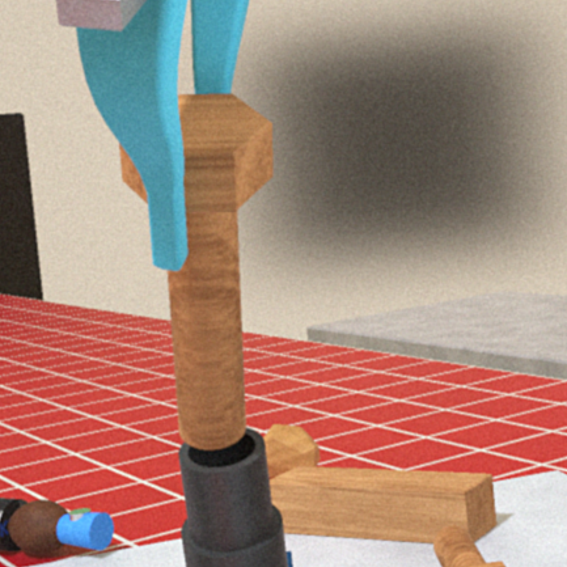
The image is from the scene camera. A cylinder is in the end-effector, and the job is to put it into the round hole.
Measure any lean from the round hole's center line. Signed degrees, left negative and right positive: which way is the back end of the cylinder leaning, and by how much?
+3.2°
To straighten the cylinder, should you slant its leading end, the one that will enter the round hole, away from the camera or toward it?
toward
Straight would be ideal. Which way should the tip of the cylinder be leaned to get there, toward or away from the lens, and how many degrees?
Toward the lens, 9.8°
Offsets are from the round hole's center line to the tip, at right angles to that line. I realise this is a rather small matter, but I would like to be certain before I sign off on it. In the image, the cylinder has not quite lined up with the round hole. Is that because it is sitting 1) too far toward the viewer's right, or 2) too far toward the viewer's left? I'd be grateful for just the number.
2
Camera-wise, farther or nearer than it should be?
Farther
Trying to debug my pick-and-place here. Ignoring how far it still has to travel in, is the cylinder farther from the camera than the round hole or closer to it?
Farther
